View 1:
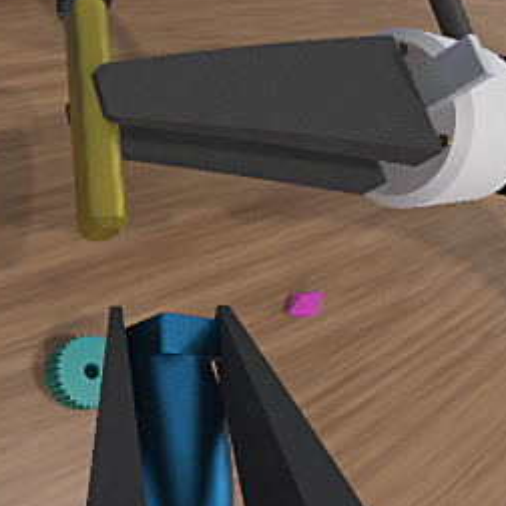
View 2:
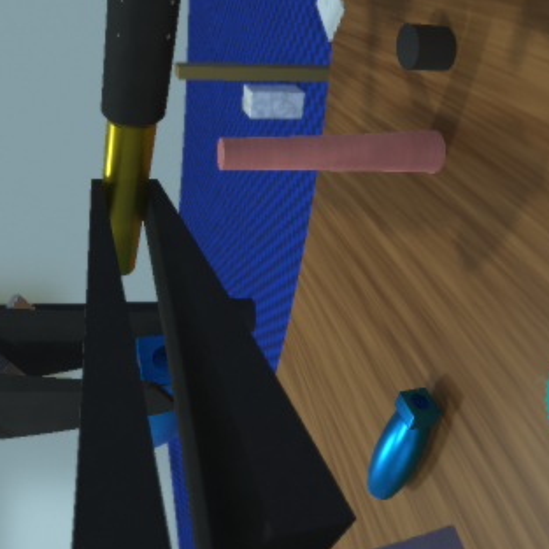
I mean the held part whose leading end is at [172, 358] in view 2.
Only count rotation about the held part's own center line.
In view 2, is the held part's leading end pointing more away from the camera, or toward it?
Toward

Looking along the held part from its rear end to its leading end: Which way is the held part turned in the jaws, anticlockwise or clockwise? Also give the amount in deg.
27° clockwise

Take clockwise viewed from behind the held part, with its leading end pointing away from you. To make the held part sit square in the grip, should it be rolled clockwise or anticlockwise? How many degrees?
27° anticlockwise
